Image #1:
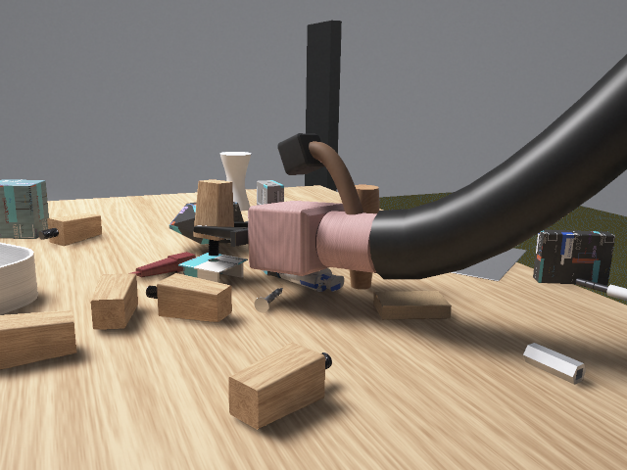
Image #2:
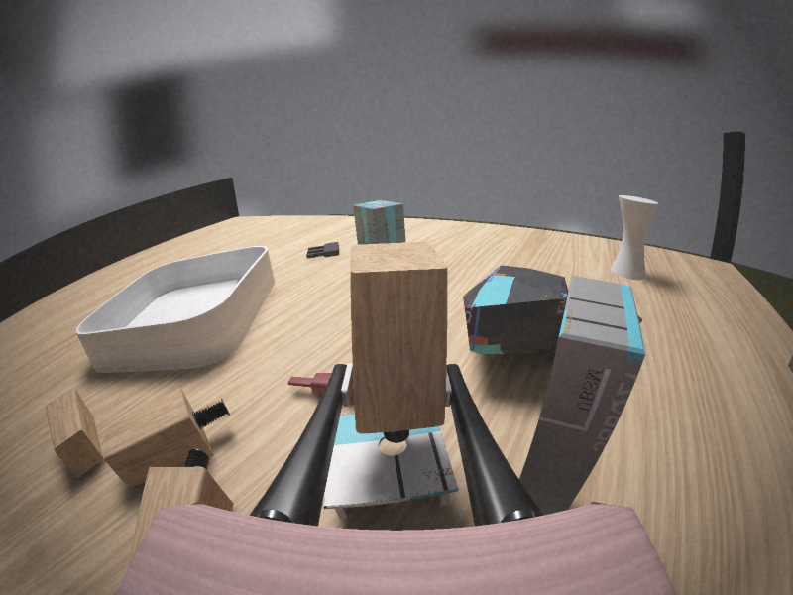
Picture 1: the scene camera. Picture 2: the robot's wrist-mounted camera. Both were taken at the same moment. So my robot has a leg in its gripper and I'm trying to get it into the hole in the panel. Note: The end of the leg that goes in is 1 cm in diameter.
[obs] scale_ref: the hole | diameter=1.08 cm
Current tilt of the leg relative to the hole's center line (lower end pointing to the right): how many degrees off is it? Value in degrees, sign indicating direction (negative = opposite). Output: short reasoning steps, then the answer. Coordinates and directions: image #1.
Lower end at (213,255)
50 mm back along its center line: (215,200)
If it were straight, that would be at (212,201)
The difference has a component of 2.9 px to the right
At about 1.13 px/mm, that's 2.9 / 1.13 = 2.6 mm
Its back end leans asin(2.6 / 50) = 3° that way, so its lower end points to the left
So: -3
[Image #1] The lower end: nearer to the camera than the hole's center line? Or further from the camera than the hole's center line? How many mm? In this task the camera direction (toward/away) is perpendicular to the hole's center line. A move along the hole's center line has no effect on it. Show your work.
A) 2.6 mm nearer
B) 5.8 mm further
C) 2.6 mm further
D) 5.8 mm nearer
Image #1: lower end at (213,255), hole at (213,260)
Image #2: lower end at (396,433), hole at (392,444)
Let g be the gap along the axis, d the offset away from image #1's camera, and s the offset to the right in image #1
s ≈ -0.2 mm
In image #1 it looks 4.7 mm out along the axis: 0.96 g + 0.29 d = 4.7
In image #2 it looks 2.0 mm across the axis (right is positive): 0.8 d + 0.59 s = 2.0
Solving: g = 4.1 mm, d = 2.6 mm
So: C
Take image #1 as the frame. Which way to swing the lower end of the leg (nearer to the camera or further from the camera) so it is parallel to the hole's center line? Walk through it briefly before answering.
If it were straight, the leg would be seen about 73° from end-on
It's seen about 76° from end-on
Its back end leans 76 - 73 = 3° further from the camera, so its lower end points nearer to the camera
So: further
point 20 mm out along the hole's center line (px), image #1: (213,239)
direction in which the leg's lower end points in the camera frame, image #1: [-0.06, 0.98, 0.19]
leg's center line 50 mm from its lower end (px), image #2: (395,315)
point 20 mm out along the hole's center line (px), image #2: (387,407)
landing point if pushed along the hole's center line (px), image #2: (397,440)
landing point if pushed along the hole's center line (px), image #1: (213,259)
